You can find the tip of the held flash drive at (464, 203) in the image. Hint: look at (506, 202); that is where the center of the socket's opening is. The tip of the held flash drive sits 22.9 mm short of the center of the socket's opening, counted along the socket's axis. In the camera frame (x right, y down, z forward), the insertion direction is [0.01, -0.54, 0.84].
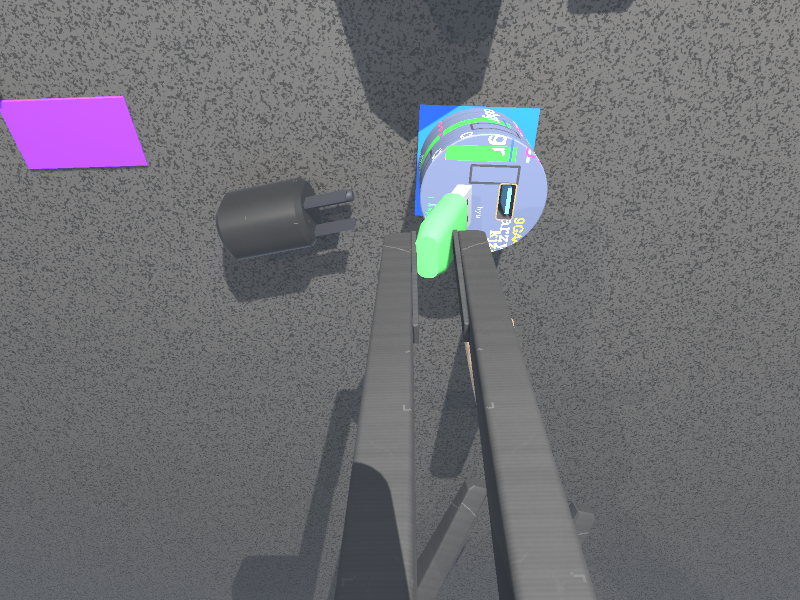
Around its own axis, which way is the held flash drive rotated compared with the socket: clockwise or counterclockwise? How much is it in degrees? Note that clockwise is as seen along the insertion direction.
counterclockwise, 5 degrees
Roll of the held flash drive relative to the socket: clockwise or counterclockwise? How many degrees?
counterclockwise, 5 degrees
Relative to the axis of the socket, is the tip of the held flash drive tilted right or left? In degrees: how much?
right, 17 degrees
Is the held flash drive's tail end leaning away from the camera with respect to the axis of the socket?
no
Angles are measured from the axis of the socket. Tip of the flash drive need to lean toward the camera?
Yes
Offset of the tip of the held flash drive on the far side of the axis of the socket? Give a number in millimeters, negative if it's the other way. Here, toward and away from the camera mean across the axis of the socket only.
-14.2
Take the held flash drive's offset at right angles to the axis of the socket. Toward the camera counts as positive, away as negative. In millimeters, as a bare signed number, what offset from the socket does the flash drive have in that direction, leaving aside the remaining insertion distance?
14.2
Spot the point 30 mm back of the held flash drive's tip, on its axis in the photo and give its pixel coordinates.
(436, 243)
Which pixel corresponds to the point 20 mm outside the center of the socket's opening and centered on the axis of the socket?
(515, 227)
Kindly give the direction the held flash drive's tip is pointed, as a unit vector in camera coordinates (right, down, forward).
[0.33, -0.49, 0.81]
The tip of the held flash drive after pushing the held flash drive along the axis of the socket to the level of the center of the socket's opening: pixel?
(458, 176)
